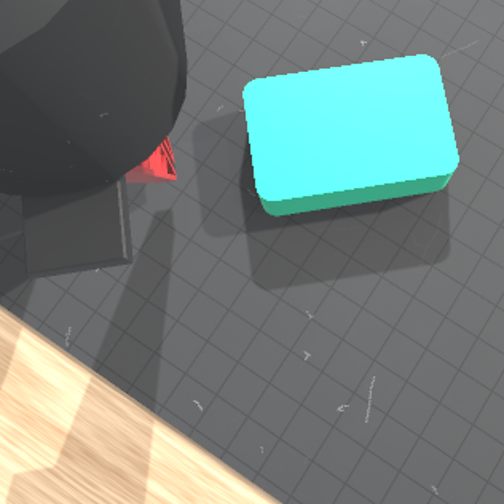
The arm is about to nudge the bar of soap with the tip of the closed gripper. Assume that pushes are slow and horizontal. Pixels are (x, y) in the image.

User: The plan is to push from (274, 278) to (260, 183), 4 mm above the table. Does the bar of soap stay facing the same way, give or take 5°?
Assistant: No
